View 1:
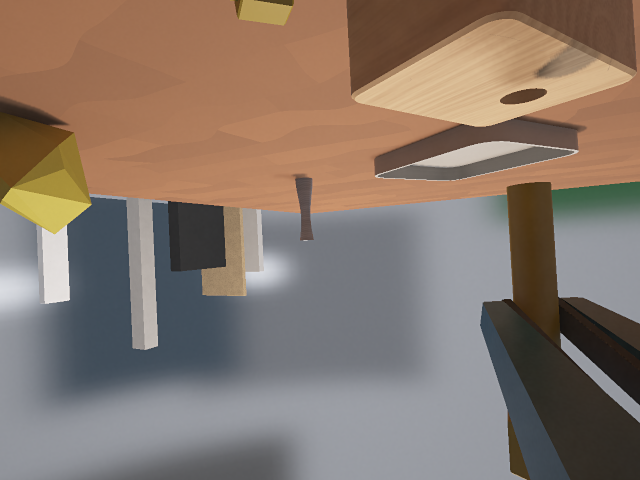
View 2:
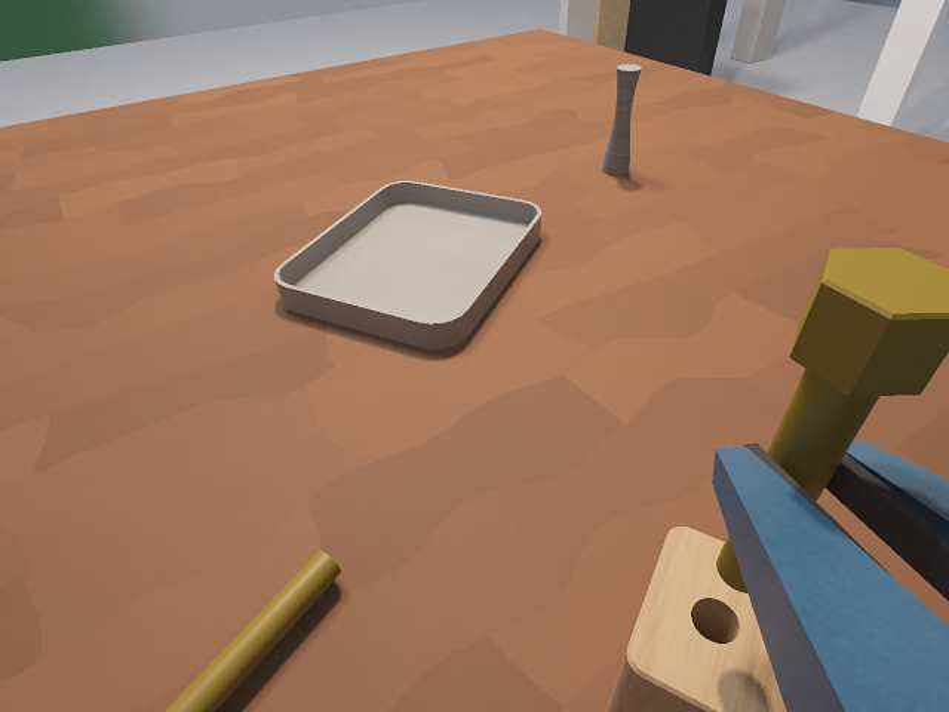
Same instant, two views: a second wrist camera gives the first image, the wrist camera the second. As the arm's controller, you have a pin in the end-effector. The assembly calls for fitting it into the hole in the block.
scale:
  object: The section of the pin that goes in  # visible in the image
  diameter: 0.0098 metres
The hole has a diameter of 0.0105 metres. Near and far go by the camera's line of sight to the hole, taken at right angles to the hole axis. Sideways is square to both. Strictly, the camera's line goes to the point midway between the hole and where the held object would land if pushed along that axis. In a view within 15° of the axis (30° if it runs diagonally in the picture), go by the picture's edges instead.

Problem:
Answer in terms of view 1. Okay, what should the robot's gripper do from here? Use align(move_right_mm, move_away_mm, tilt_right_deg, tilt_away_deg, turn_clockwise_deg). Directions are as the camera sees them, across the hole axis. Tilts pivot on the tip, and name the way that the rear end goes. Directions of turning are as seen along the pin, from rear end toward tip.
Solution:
align(0.0, 0.1, 0, 0, 0)
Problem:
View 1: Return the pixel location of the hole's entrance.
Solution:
(522, 96)
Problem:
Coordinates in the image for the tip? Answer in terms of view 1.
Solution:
(528, 185)
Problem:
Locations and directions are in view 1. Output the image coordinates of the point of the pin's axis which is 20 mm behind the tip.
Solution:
(533, 265)
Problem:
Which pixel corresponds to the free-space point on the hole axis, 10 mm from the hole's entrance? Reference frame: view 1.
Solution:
(525, 136)
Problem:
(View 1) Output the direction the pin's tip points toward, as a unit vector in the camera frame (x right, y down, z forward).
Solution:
[-0.05, -1.00, 0.02]
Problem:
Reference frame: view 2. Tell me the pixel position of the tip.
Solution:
(741, 570)
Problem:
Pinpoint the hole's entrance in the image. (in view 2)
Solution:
(715, 620)
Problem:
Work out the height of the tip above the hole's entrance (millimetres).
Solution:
22.1
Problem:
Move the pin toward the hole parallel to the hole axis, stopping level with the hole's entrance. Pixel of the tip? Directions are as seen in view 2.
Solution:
(715, 620)
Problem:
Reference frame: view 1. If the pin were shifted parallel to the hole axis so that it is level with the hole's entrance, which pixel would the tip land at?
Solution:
(523, 96)
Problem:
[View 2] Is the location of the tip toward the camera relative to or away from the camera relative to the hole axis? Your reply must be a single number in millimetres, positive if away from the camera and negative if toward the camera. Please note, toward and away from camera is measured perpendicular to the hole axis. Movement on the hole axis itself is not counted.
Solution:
-0.1
